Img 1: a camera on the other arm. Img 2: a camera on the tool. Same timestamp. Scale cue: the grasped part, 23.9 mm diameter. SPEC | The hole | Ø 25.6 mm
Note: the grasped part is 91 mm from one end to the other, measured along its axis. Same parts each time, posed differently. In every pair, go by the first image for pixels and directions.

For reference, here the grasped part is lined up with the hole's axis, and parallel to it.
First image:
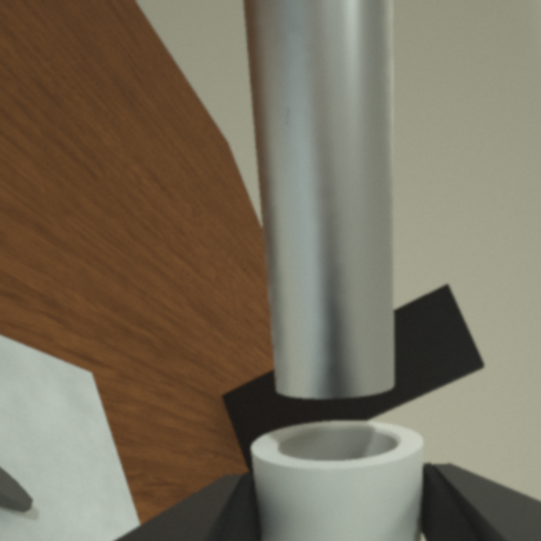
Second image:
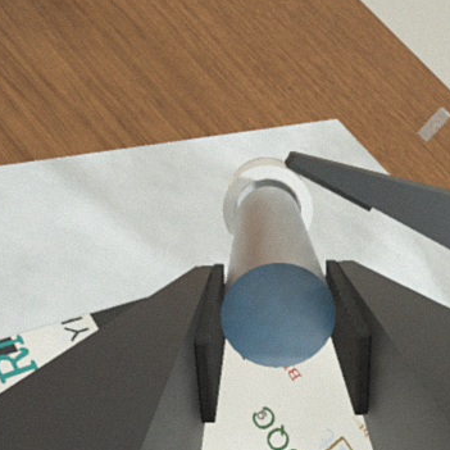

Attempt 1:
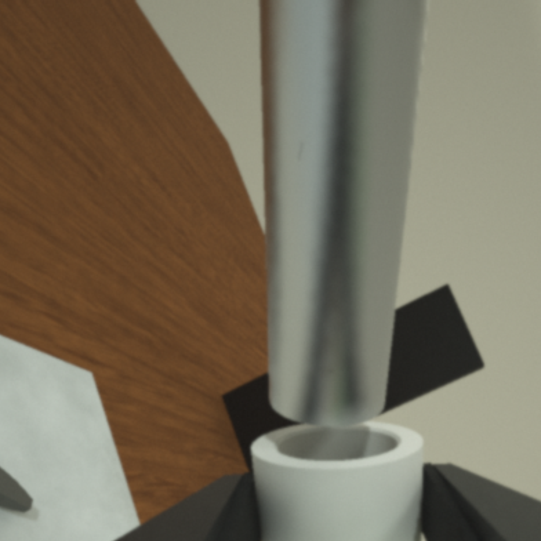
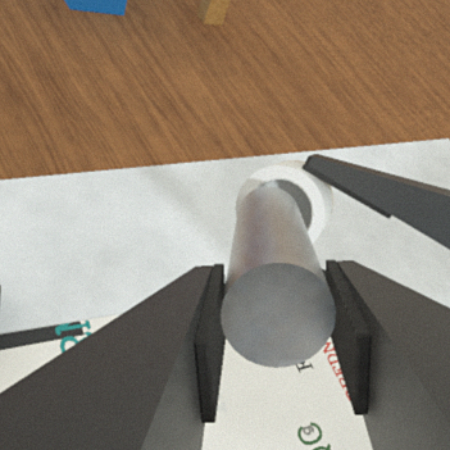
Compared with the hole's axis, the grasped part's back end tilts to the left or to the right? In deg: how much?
Right, 5°
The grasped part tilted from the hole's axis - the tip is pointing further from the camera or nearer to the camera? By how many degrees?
Further, 14°
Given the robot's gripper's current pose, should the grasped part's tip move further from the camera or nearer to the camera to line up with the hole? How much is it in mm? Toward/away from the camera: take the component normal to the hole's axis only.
Nearer, 1.6 mm
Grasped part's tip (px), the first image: [327, 399]
